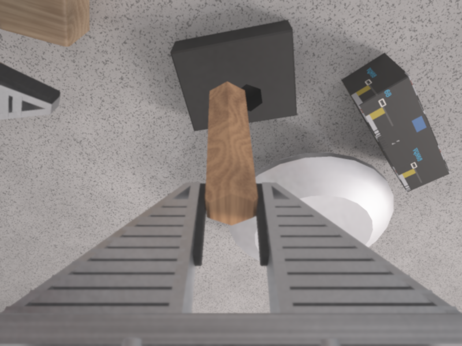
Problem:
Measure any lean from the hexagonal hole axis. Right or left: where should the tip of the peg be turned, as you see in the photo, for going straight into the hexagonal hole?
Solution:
right
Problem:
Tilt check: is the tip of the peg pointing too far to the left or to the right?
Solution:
left
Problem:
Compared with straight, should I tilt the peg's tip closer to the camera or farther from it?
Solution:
Farther from the camera.
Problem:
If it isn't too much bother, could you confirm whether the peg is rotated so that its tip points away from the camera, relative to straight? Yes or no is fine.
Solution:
No
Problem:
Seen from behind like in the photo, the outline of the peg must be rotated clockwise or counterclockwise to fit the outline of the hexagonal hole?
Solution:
counterclockwise
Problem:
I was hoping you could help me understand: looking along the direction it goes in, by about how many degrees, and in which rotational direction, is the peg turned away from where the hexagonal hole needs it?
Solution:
10° clockwise
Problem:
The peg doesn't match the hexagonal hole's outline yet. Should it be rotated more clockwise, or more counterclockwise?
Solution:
It should be rotated more counterclockwise.
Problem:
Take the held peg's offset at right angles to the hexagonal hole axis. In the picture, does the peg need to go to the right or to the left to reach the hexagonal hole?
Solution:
It needs to go to the right.
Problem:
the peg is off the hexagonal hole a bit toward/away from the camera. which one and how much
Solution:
toward, 20.6 mm
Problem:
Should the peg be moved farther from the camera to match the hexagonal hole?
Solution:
Yes
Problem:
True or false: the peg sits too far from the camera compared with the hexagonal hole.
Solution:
False
